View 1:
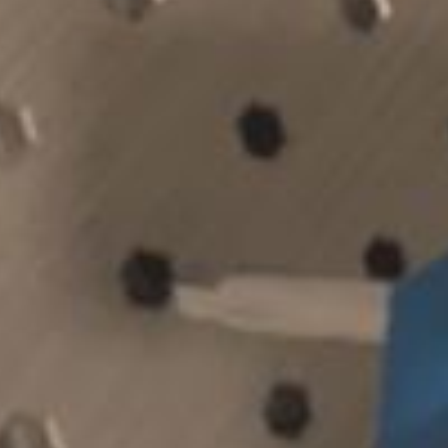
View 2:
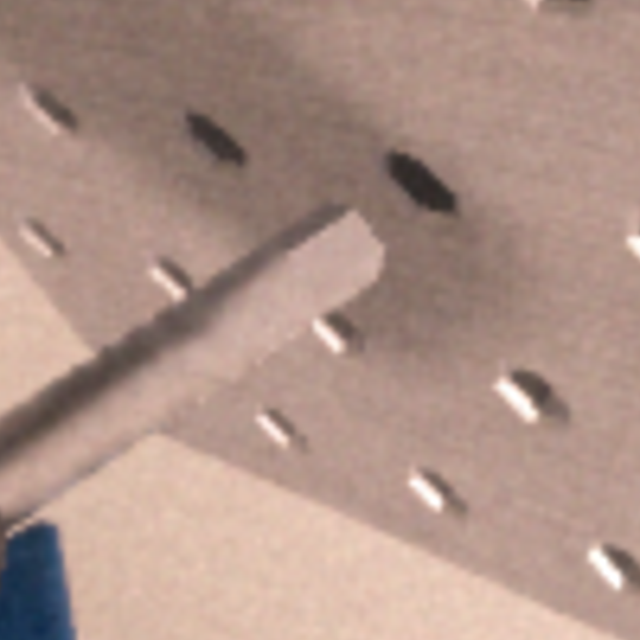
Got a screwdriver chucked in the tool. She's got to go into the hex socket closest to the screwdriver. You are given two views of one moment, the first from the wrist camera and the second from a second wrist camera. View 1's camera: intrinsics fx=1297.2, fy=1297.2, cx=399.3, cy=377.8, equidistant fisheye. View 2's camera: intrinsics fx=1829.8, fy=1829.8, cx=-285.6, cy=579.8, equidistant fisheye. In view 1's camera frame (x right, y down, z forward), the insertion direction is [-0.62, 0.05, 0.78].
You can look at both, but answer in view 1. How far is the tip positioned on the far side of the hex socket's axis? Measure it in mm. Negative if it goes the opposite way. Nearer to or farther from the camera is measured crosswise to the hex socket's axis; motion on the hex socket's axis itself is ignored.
1

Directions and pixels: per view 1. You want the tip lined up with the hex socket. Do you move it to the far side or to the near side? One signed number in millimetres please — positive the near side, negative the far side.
1

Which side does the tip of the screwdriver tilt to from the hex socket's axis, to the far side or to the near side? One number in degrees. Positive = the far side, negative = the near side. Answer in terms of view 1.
-11.1

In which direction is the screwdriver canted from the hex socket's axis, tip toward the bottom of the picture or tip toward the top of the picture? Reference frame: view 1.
Up

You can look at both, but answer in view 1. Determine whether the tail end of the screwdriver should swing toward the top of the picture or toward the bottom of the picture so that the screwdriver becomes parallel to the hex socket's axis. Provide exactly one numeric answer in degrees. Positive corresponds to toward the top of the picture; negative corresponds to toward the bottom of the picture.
13.5
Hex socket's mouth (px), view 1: (152, 278)
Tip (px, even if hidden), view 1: (193, 289)
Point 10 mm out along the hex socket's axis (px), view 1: (183, 270)
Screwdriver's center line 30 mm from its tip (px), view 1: (345, 310)
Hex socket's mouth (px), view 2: (416, 188)
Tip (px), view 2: (355, 238)
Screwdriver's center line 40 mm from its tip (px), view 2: (44, 446)
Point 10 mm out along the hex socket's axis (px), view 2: (360, 258)
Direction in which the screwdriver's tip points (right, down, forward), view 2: [0.83, -0.53, 0.18]
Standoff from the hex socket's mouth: 10 mm
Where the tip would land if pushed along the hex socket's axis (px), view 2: (412, 168)
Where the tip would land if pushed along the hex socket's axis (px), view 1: (162, 296)

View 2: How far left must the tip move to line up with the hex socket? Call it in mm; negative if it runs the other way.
-2

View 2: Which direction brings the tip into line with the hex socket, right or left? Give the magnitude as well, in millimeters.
Right, 2 mm

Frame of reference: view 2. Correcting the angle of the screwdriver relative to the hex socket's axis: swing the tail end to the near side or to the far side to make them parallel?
Far side

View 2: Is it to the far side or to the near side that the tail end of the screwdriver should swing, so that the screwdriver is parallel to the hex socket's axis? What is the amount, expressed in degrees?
Far side, 10.9°
